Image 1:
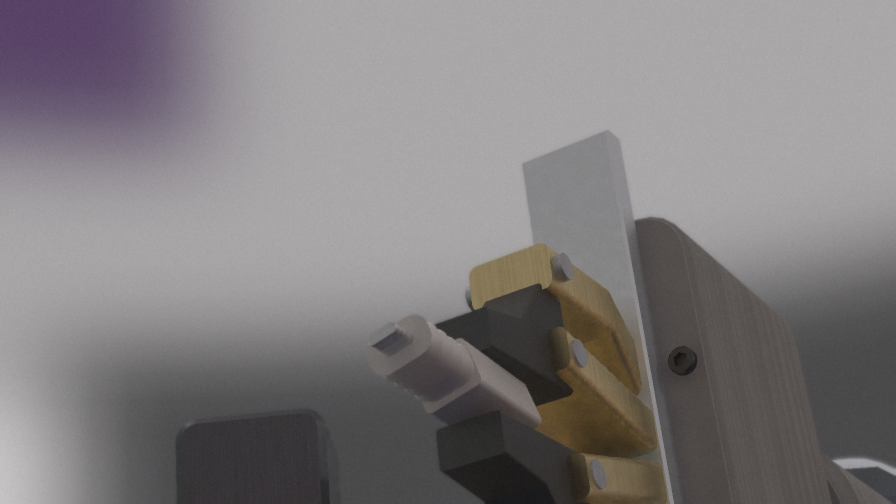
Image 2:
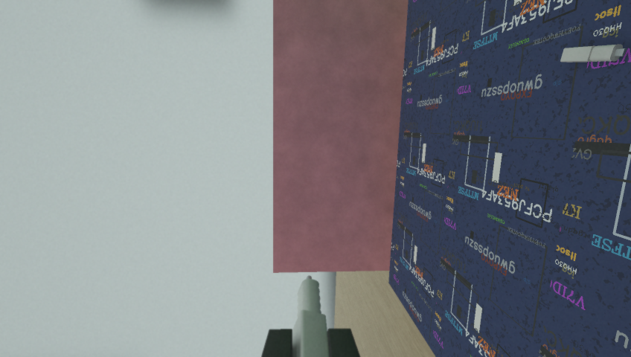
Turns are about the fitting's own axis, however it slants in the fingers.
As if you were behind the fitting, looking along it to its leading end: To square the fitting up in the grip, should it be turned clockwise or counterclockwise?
counterclockwise
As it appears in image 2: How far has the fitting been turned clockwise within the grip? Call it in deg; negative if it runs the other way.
16.7
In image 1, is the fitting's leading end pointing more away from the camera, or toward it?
toward
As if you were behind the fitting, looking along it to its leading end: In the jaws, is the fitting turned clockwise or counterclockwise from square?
clockwise
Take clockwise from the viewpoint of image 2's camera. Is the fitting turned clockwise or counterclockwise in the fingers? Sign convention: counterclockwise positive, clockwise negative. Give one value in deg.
-16.7
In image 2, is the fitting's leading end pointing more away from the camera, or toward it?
away
